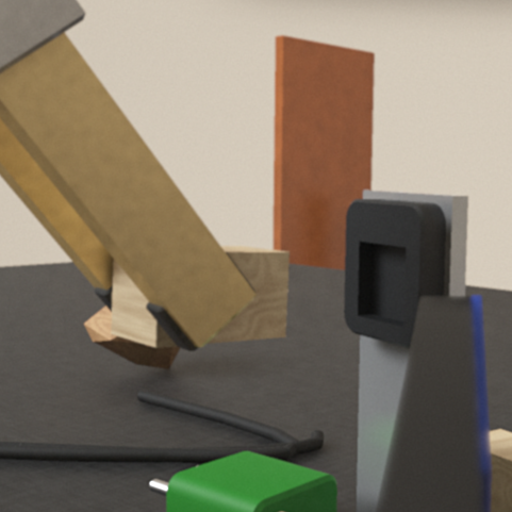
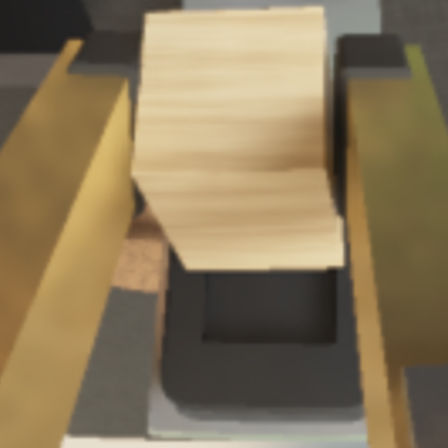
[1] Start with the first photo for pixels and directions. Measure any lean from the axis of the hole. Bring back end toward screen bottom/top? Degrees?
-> Toward screen bottom, 2°
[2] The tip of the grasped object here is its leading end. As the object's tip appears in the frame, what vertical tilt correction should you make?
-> Tip tilted up
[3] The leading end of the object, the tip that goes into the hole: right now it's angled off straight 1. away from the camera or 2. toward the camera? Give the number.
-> 1
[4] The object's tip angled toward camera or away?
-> away
